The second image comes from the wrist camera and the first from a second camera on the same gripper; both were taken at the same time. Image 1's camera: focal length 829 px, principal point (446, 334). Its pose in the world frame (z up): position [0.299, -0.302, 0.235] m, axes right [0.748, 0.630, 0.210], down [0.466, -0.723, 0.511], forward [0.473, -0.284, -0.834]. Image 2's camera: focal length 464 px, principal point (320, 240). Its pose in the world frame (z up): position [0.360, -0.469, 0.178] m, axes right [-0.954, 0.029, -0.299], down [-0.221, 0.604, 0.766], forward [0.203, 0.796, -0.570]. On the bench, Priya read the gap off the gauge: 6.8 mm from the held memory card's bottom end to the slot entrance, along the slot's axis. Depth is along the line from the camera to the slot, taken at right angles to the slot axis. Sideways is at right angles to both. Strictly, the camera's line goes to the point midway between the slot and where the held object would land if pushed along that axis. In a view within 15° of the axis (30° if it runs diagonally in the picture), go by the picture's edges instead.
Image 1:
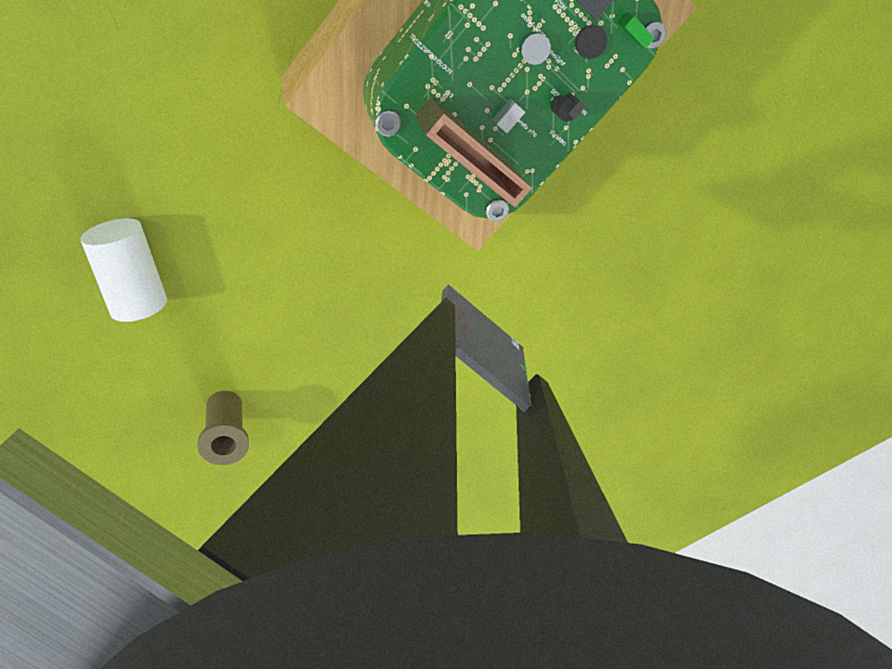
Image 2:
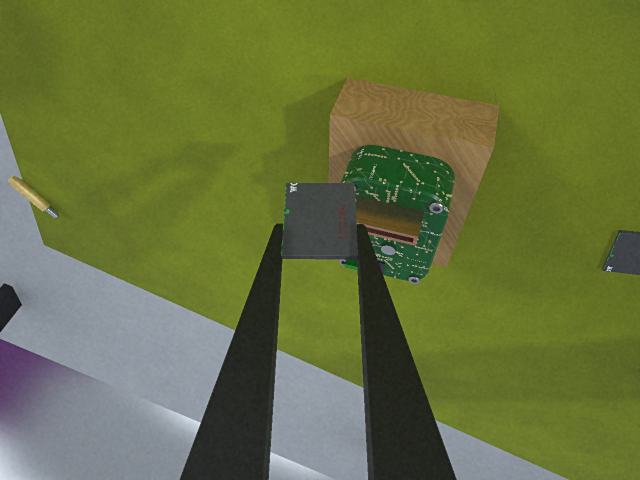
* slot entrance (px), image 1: (480, 162)
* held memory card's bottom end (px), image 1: (483, 318)
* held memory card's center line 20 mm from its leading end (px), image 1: (484, 351)
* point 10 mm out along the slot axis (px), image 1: (492, 178)
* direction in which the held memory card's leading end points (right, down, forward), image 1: [0.03, -0.37, 0.93]
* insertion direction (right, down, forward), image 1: [-0.21, -0.51, 0.83]
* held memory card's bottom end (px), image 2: (320, 184)
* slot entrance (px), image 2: (382, 233)
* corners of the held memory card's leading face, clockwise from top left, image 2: (286, 182), (354, 182), (353, 187), (286, 186)
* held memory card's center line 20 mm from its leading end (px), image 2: (319, 228)
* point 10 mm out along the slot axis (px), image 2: (376, 252)
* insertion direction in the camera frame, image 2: [0.30, -0.77, 0.57]
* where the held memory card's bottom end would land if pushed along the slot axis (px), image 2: (325, 171)
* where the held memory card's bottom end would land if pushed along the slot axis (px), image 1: (476, 305)
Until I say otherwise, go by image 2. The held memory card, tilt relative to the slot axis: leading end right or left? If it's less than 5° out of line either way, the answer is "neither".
left
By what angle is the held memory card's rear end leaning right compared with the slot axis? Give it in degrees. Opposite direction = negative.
17
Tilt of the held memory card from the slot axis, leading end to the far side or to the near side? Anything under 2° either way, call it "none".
far side
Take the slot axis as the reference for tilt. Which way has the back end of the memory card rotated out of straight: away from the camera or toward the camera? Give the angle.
Toward the camera, 5°
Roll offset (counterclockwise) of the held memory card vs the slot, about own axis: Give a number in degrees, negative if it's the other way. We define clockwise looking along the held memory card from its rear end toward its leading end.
0
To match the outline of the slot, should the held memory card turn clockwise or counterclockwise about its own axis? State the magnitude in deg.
0°
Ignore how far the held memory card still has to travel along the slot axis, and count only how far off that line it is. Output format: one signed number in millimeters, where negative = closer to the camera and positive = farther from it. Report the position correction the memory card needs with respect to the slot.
23.0
